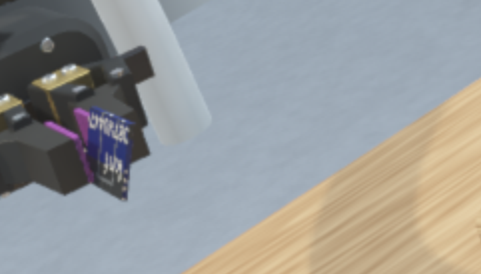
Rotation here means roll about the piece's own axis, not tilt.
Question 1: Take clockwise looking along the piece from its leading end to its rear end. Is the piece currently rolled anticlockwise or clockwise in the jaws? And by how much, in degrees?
26° clockwise

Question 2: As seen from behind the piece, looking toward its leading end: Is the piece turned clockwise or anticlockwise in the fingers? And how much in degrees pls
26° anticlockwise

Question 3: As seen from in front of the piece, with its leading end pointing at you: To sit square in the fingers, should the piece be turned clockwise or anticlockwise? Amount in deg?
26° anticlockwise
